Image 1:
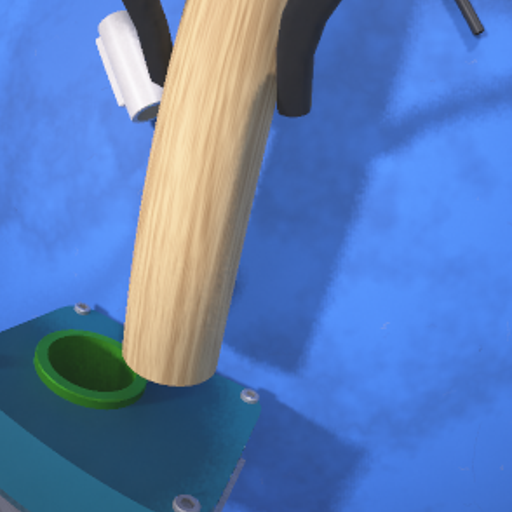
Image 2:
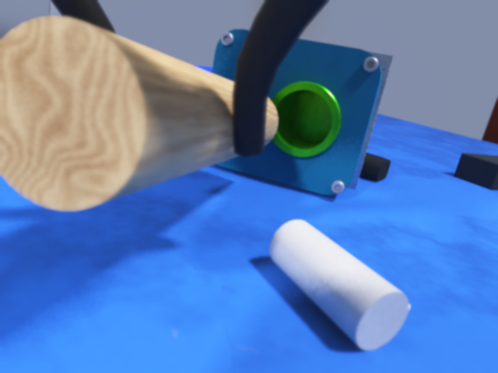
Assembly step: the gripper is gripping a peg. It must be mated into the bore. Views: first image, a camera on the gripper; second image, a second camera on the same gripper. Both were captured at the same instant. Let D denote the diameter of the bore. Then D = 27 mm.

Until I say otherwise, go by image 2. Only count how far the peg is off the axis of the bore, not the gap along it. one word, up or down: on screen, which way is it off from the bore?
up

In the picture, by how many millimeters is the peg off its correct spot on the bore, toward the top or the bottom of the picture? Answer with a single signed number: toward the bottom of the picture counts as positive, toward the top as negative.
-5.7 mm

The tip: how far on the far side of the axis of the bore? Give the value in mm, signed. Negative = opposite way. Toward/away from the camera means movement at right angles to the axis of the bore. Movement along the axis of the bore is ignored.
20.4

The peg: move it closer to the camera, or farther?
Closer

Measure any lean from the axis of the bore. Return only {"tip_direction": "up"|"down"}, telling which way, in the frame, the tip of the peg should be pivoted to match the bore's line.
{"tip_direction": "up"}

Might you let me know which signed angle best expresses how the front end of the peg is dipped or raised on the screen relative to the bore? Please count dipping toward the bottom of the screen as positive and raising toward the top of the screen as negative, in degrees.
+2.3°

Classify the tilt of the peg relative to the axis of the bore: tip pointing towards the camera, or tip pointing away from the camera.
Away

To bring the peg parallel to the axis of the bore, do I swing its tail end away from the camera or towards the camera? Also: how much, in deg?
Away, 7.7°
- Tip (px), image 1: (170, 356)
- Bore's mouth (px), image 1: (92, 361)
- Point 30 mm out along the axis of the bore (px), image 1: (113, 273)
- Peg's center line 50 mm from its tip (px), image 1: (200, 181)
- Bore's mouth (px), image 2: (302, 120)
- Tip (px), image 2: (248, 120)
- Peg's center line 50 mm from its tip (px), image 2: (214, 120)
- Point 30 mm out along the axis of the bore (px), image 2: (286, 125)
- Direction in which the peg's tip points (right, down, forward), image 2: [0.21, -0.16, 0.96]
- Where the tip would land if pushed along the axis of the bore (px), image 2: (257, 118)
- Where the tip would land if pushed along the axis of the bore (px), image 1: (159, 391)
